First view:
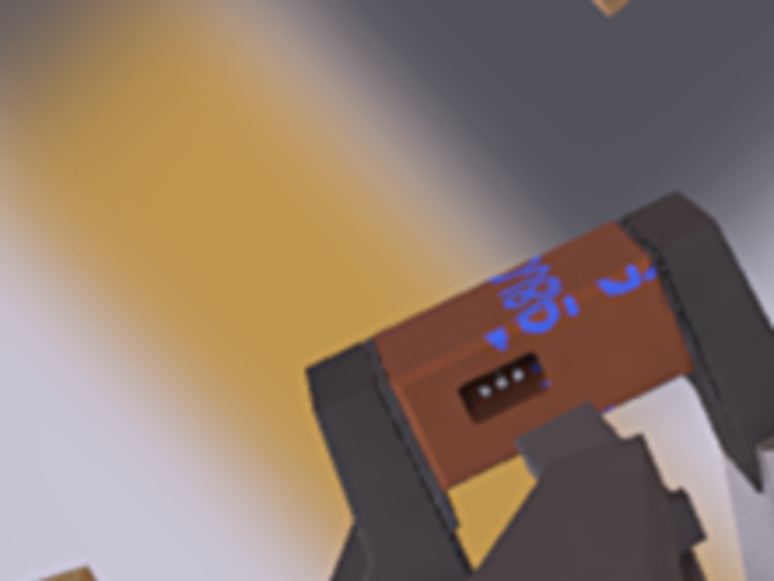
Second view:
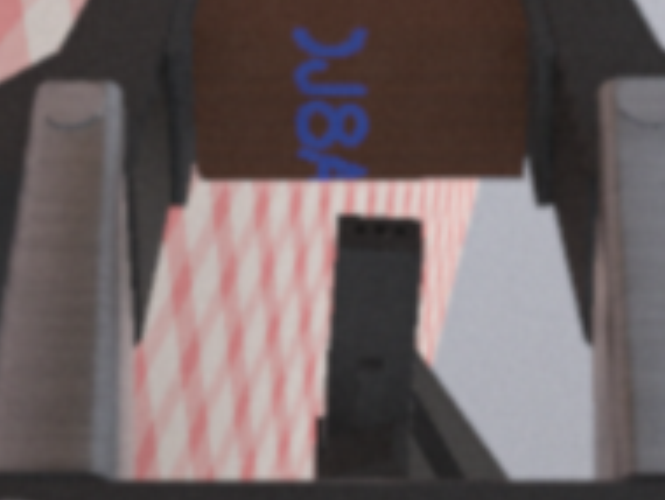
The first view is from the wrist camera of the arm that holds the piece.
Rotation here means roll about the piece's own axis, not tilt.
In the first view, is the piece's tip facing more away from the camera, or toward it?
away
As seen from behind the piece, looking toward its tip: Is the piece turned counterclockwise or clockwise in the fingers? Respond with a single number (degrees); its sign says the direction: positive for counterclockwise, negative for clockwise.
0
